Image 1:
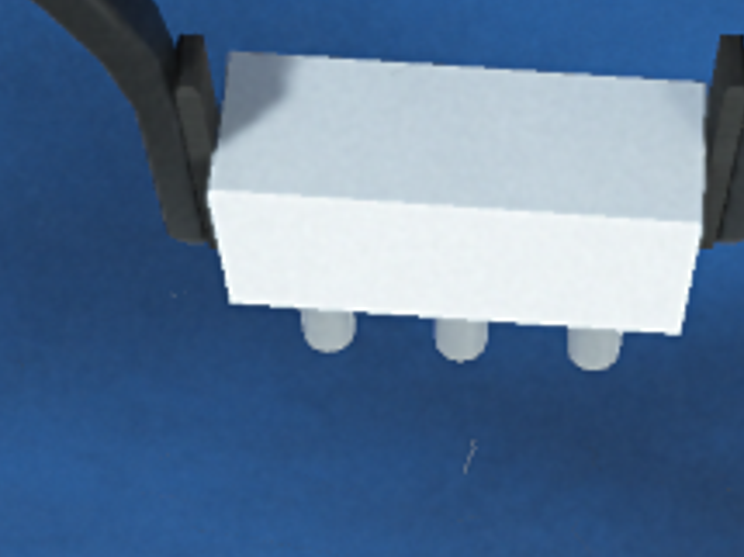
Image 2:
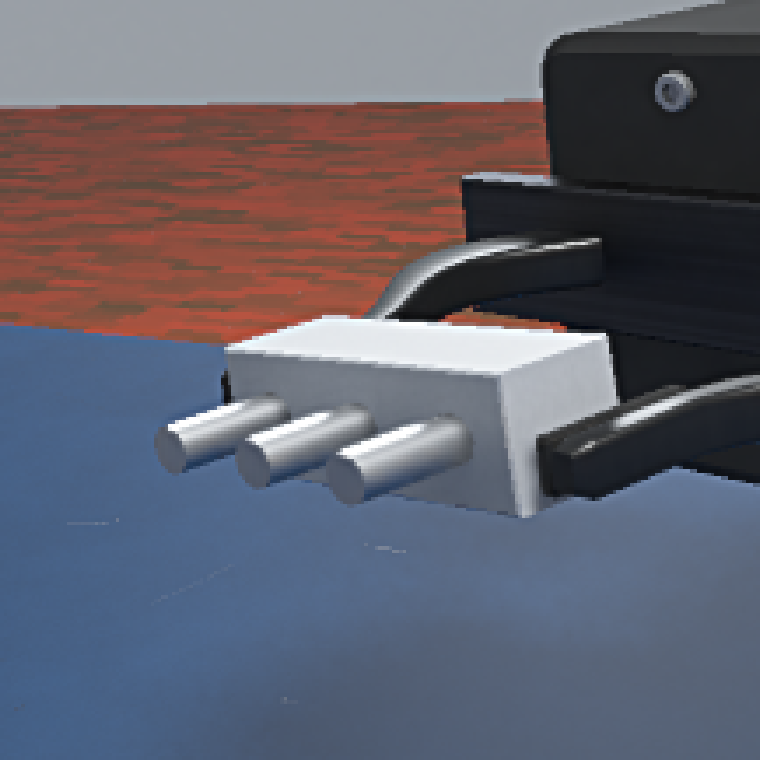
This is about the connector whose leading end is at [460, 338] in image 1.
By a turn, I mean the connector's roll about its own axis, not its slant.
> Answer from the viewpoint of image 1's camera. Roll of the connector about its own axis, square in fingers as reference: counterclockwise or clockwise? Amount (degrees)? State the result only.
clockwise, 5°

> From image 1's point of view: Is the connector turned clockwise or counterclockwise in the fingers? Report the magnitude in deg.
clockwise, 5°

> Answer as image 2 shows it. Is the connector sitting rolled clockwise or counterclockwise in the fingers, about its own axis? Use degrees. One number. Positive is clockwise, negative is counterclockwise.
-5
